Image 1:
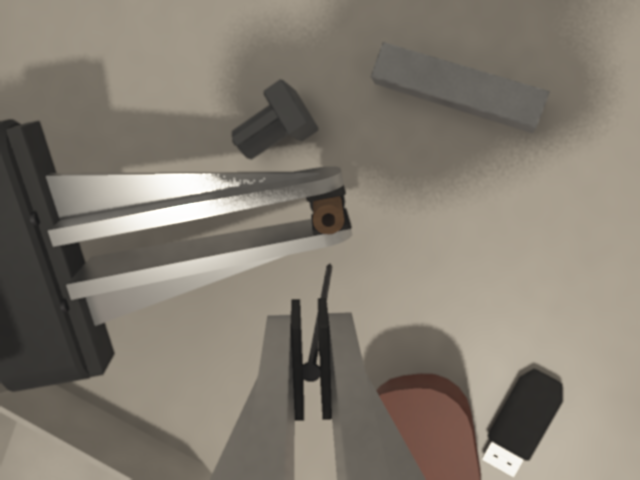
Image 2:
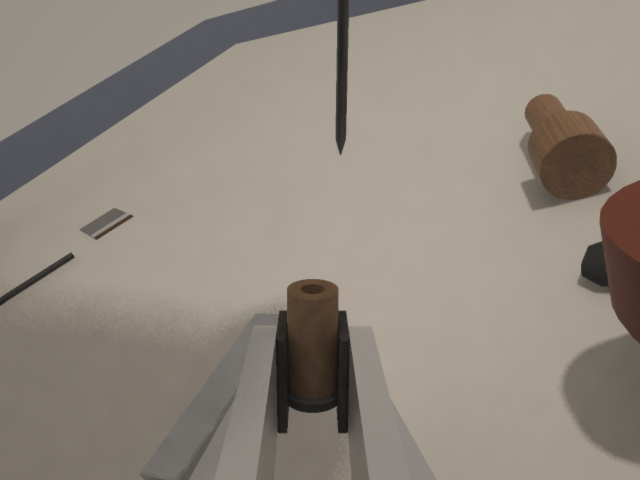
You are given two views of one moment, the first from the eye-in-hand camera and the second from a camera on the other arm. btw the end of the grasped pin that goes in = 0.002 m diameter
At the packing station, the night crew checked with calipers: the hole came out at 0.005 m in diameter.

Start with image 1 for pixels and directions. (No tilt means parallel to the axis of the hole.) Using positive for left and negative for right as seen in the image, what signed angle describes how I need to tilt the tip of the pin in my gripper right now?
5°

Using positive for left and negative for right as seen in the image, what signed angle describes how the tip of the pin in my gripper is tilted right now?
-5°

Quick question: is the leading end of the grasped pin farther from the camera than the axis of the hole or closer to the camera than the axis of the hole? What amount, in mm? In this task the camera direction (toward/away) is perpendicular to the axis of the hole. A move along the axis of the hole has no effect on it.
farther, 5 mm

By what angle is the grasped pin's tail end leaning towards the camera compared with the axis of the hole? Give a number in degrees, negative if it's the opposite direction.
-1

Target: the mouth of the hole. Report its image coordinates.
(328, 220)

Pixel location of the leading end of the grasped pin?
(330, 263)

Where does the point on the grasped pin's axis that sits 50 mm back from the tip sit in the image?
(315, 344)

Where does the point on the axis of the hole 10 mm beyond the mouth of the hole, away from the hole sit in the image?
(329, 229)

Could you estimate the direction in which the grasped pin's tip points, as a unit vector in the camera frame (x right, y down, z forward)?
[0.09, -0.35, 0.93]

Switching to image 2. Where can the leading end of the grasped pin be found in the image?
(340, 154)

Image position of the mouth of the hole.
(312, 288)

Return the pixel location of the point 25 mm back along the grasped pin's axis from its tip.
(343, 12)

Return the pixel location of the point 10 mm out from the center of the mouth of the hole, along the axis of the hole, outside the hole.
(312, 242)

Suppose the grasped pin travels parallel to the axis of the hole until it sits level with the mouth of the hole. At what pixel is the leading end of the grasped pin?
(338, 290)

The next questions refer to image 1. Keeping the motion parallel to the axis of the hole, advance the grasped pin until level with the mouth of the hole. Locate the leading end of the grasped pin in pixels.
(328, 234)

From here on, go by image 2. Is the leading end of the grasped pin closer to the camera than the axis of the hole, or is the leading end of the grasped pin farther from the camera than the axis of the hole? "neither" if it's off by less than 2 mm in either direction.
neither

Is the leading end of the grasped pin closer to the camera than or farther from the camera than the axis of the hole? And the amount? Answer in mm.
closer, 1 mm
